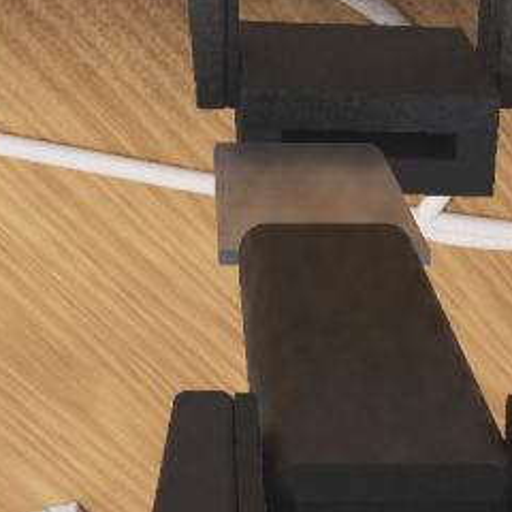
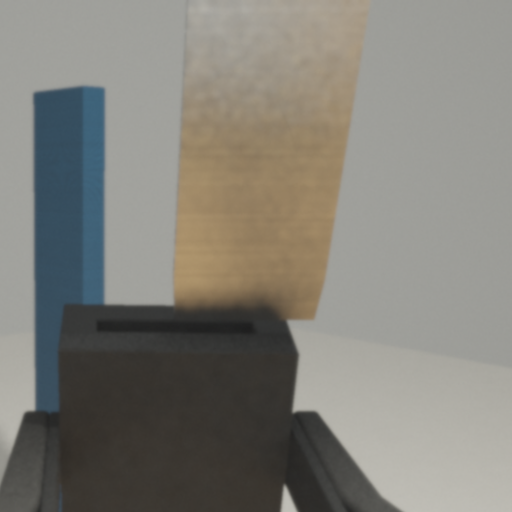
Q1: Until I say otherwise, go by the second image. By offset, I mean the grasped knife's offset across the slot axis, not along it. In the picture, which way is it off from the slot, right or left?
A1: right

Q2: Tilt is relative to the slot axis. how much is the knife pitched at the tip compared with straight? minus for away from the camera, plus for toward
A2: -6°

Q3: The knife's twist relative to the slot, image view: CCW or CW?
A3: CCW
